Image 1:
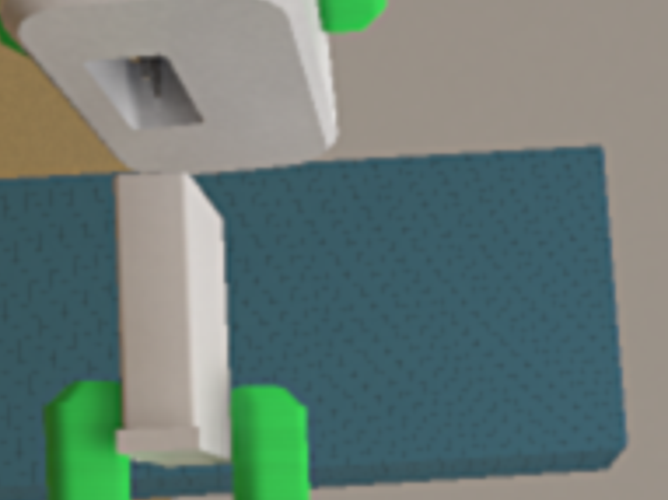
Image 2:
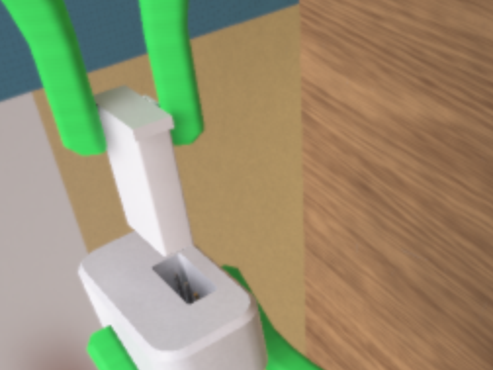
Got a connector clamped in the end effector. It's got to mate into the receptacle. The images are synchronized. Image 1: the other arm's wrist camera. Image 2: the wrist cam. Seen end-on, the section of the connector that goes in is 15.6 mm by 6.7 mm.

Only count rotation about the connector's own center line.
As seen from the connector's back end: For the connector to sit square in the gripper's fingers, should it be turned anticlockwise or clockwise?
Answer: clockwise
